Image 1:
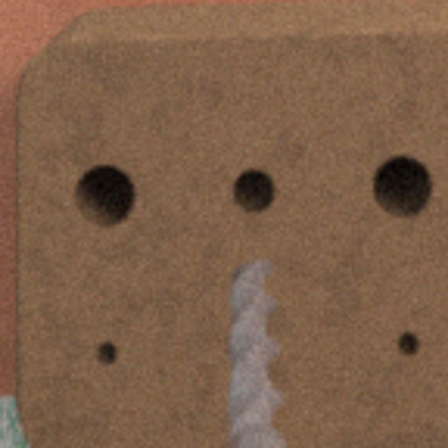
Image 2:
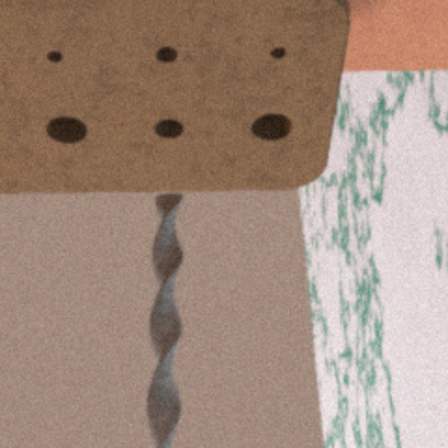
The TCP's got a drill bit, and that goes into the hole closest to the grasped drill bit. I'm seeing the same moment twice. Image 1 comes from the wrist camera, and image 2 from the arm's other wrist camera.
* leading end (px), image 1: [252, 271]
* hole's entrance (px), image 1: [253, 191]
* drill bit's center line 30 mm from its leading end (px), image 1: [255, 417]
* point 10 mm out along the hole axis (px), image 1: [252, 217]
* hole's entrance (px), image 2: [169, 128]
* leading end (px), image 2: [168, 197]
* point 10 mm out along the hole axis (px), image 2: [169, 187]
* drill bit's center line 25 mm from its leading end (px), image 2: [164, 388]
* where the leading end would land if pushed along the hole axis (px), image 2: [169, 112]
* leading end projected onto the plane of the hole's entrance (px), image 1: [254, 229]

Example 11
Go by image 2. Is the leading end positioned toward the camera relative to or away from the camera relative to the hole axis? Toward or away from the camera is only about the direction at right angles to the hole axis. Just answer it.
toward

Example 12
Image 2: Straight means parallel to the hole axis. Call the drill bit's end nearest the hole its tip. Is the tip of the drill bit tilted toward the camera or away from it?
away

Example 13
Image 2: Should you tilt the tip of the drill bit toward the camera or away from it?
toward

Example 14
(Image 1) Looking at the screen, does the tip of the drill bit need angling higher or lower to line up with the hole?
Lower

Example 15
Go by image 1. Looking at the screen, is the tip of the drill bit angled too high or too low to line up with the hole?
Too high

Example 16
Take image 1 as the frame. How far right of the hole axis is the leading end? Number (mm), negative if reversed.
0
